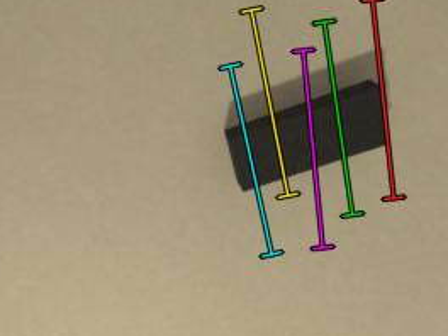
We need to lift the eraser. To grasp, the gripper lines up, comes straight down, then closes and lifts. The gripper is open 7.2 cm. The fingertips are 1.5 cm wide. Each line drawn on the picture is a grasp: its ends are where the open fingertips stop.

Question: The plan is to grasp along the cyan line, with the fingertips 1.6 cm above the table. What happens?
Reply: The fingers miss it, and close on air.
